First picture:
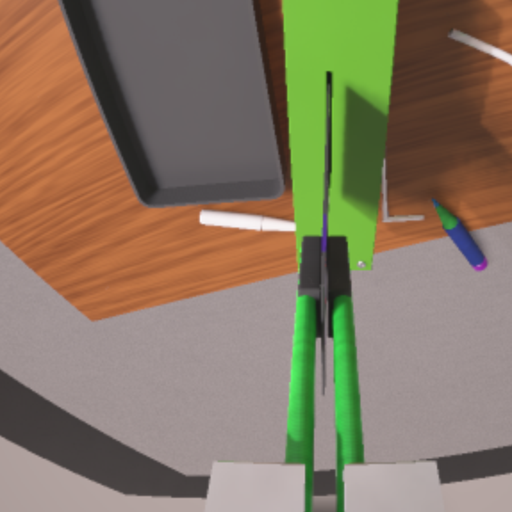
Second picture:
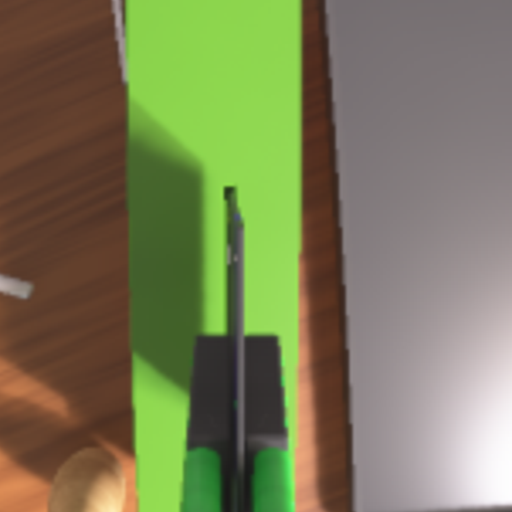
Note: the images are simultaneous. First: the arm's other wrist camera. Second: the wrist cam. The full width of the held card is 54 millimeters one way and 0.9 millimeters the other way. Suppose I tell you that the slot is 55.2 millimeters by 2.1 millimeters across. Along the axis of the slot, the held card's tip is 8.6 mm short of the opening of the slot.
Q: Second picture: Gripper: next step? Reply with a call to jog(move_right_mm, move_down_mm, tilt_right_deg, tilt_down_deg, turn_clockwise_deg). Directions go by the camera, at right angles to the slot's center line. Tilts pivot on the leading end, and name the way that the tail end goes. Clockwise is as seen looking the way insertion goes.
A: jog(-0.2, -0.2, 0, 0, 0)
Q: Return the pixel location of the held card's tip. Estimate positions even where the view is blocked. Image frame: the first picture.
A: (328, 147)
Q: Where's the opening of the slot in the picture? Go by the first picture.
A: (329, 135)
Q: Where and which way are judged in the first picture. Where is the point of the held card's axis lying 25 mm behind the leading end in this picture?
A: (327, 190)
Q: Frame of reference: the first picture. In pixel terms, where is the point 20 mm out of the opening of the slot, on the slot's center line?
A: (328, 166)
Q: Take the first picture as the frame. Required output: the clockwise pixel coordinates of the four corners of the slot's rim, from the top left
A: (326, 72), (332, 72), (331, 188), (326, 188)
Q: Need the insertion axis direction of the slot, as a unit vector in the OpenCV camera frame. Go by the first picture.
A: [0.02, -0.77, 0.63]
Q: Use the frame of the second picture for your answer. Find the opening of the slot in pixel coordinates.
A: (229, 310)
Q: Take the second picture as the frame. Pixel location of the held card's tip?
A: (231, 319)
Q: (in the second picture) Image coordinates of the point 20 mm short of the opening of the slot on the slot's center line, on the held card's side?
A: (230, 328)
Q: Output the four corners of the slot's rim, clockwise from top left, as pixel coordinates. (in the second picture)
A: (224, 187), (234, 187), (234, 427), (225, 427)
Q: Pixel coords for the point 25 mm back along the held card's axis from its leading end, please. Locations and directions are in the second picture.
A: (233, 344)
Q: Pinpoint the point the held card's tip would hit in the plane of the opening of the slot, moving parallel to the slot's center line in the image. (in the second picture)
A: (230, 311)
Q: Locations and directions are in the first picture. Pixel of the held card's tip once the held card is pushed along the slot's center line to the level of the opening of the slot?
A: (328, 134)
